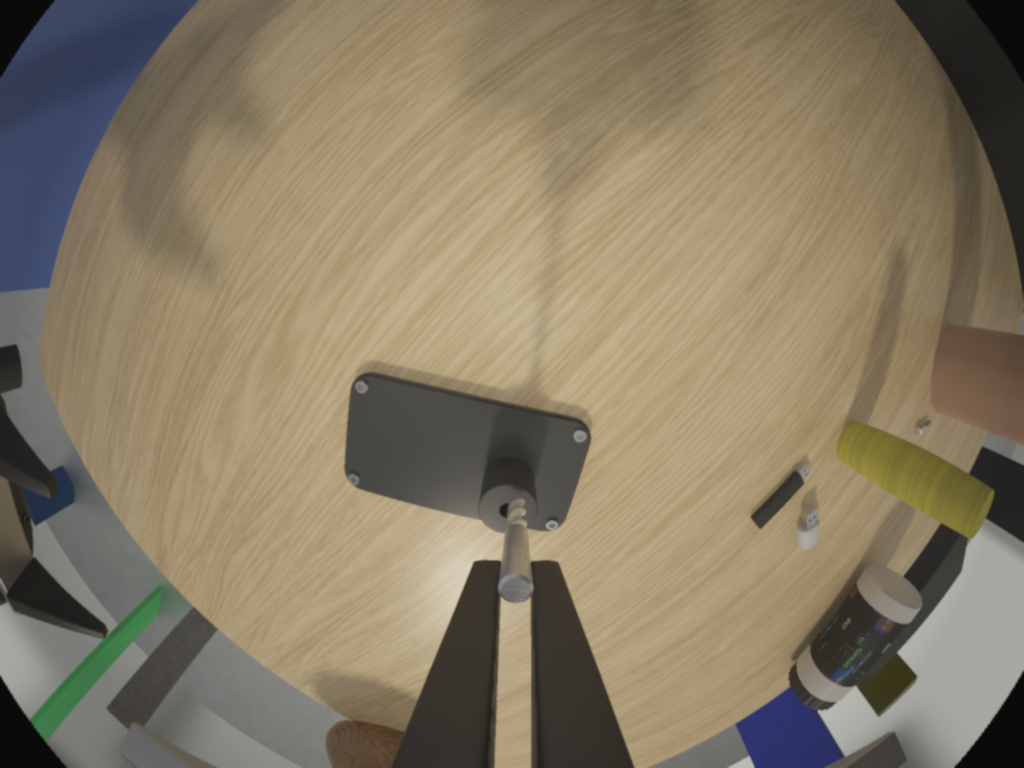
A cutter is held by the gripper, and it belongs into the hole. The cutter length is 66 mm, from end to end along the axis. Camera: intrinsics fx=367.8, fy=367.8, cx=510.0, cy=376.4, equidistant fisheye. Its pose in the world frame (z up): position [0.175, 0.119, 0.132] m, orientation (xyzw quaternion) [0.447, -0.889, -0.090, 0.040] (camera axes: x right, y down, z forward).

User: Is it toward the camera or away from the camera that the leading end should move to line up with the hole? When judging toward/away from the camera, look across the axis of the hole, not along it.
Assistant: away

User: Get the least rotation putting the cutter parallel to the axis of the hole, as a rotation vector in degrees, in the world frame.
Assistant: [-11, -15, 0]

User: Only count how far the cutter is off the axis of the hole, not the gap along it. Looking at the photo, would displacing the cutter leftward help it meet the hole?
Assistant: Yes

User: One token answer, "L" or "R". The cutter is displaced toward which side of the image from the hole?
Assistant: R

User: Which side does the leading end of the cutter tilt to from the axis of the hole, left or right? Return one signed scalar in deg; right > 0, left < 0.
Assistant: +1

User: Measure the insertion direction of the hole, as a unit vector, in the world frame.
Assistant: [0.00, 0.00, -1.00]

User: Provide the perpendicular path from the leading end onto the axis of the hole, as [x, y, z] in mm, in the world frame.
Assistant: [-2.8, 5.7, 0.0]

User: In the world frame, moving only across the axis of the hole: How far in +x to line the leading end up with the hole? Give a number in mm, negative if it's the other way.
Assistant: -2.8

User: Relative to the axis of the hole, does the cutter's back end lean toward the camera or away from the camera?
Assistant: toward

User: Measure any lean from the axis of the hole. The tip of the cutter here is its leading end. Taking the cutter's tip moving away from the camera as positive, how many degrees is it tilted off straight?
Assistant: 19°

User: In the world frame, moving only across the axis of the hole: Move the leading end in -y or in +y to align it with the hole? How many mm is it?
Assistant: +y, 5.7 mm
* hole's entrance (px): (507, 510)
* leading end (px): (516, 500)
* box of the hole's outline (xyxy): [499, 503, 516, 517]
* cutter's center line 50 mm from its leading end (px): (516, 554)
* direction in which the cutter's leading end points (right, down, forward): [0.02, 0.13, 0.99]
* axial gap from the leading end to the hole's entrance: 2.9 mm
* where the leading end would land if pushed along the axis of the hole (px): (516, 496)
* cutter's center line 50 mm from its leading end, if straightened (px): (517, 620)
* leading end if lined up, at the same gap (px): (507, 515)
